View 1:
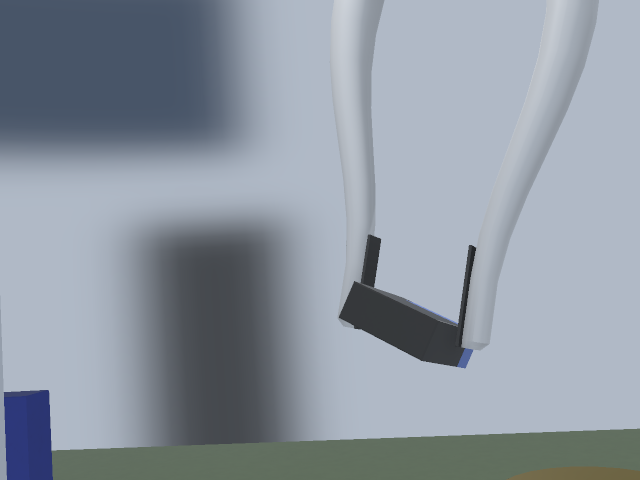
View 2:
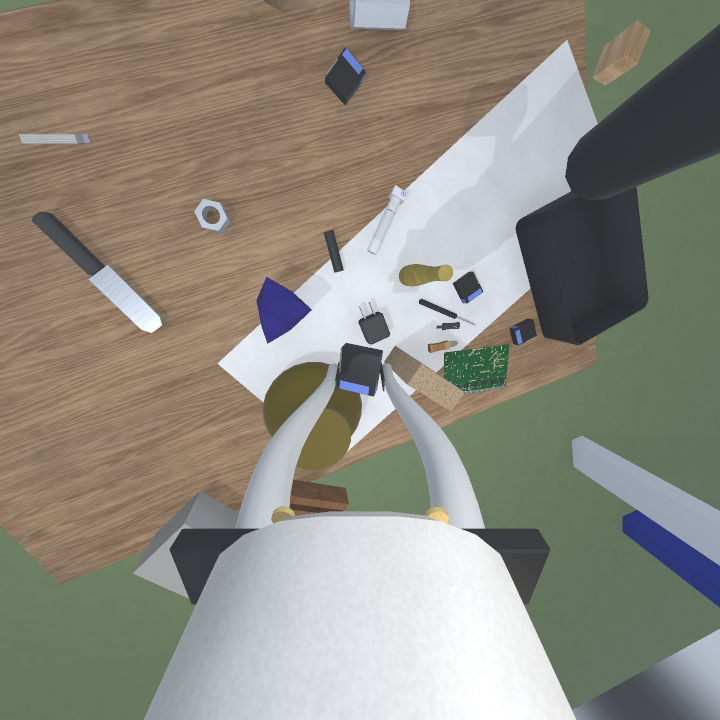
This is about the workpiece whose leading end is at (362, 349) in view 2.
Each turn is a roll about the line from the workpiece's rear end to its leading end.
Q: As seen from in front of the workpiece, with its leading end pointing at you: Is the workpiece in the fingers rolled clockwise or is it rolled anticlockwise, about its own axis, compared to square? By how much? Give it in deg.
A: Clockwise, 15°
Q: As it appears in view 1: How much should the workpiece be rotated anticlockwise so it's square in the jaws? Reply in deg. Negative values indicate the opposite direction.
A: 15
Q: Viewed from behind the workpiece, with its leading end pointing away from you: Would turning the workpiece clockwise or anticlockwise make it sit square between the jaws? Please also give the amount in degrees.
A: Clockwise, 15°
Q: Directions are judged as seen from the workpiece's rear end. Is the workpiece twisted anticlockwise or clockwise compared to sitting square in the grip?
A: Anticlockwise
